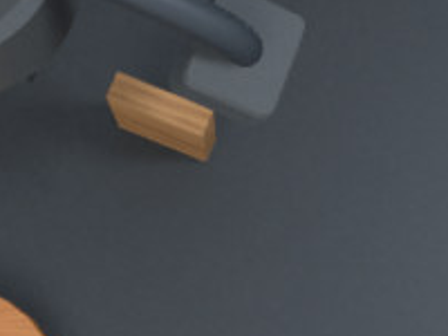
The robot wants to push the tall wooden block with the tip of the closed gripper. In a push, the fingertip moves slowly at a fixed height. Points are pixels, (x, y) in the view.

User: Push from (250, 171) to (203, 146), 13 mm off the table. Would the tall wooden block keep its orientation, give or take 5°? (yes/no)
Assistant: yes
